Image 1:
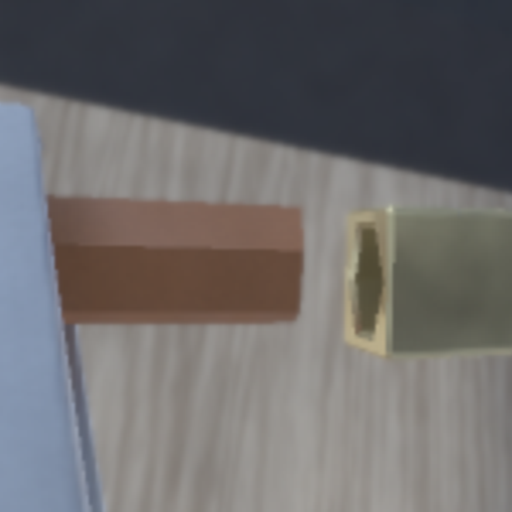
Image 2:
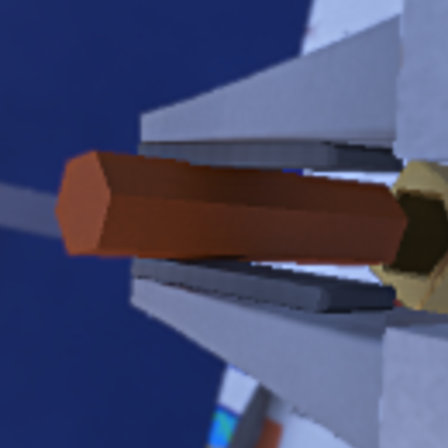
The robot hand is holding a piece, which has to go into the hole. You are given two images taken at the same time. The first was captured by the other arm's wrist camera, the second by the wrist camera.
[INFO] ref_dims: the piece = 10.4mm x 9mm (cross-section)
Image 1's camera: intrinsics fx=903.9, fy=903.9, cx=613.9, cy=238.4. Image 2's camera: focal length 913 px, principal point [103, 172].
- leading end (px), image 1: [297, 265]
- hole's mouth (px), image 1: [364, 280]
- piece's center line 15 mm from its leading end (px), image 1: [96, 261]
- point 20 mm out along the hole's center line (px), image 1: [103, 282]
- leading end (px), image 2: [371, 225]
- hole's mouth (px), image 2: [412, 233]
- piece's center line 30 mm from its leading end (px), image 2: [155, 208]
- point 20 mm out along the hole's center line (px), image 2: [293, 210]
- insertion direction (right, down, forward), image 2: [0.81, 0.16, 0.57]
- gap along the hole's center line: 6 mm
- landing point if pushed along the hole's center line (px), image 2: [402, 231]
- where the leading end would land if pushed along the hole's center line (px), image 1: [362, 265]

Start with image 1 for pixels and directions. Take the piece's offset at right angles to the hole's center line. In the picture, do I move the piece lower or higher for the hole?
Move it lower in the picture.

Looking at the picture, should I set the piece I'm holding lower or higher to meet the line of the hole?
lower

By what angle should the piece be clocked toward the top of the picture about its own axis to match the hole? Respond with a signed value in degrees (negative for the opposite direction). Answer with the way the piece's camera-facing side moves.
-15

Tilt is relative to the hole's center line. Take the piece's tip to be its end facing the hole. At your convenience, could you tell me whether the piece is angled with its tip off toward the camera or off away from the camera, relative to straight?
Toward

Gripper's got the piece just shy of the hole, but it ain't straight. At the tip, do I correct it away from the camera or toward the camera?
Away

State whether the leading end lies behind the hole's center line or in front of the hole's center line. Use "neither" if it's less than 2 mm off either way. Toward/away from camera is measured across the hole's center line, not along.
neither

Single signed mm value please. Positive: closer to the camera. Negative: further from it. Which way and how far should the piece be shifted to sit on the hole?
1

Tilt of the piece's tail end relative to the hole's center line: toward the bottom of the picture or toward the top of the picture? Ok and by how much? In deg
up, 1 deg
